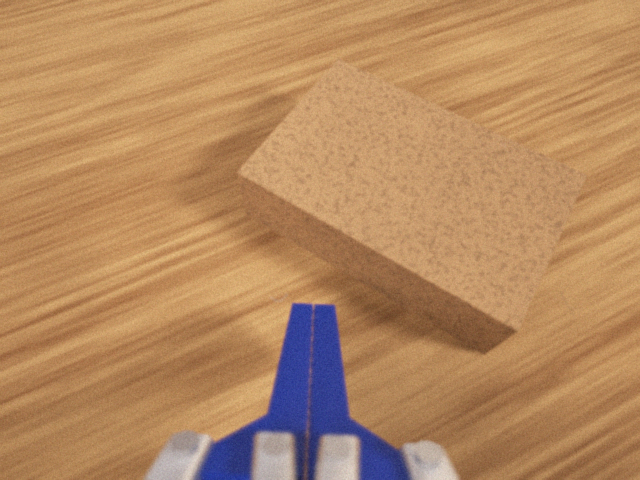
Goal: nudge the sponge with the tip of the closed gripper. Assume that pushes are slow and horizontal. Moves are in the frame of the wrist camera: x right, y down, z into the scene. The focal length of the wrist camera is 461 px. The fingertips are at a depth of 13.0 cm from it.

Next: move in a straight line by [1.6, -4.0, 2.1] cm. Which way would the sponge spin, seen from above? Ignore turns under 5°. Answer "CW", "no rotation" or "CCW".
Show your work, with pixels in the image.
The push goes from [312, 331] to [362, 197].
In the image, it goes mostly up.
The center of mass is at [406, 196]. Projected to the push's height, it's at [410, 182].
The push's line passes left of the center of mass.
Pushing up, left of the center of mass, turns it clockwise.
Answer: CW
